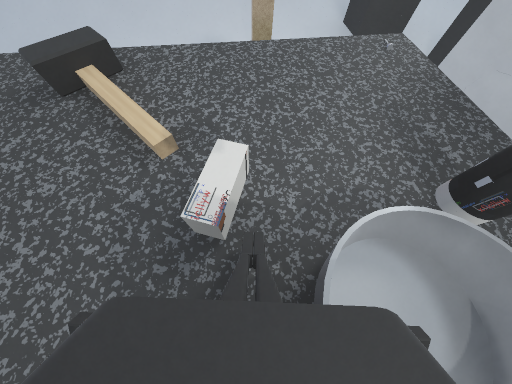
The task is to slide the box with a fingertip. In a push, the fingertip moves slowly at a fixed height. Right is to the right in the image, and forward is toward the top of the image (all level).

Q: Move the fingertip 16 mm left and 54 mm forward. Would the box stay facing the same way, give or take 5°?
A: No

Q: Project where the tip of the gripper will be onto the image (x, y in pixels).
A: (237, 181)

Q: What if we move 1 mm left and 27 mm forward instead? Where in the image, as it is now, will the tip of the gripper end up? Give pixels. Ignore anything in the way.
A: (252, 207)

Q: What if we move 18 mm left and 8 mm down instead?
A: (232, 240)

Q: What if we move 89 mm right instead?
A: (359, 238)

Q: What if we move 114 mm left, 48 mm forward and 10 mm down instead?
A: (137, 190)
